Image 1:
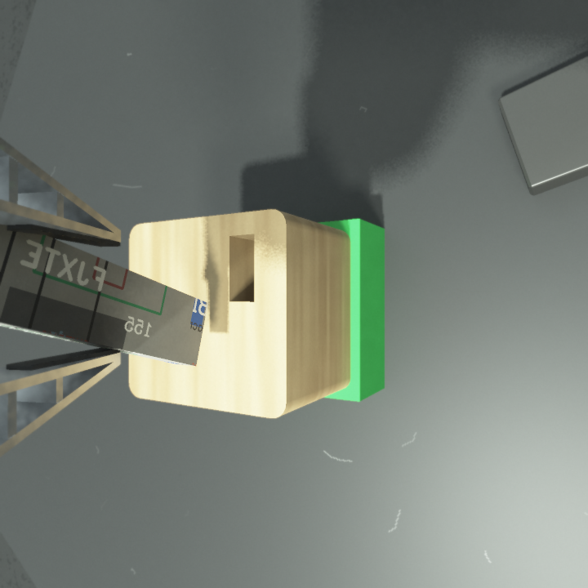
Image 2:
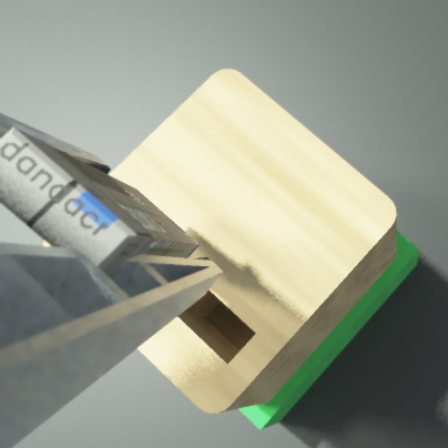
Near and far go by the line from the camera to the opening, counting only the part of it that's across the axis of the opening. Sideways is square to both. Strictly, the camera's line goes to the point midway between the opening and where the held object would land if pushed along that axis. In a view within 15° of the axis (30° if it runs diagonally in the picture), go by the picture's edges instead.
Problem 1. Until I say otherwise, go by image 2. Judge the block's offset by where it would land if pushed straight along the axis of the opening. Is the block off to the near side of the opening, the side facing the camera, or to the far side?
far
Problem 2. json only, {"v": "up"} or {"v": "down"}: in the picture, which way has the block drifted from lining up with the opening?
{"v": "up"}
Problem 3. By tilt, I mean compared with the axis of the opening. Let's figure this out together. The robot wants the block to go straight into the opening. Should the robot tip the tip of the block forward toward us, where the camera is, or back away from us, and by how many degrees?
Forward toward us, 15 degrees.
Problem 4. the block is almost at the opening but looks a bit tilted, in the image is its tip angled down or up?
its tip is angled up.
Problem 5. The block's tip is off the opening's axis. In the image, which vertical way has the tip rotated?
Up
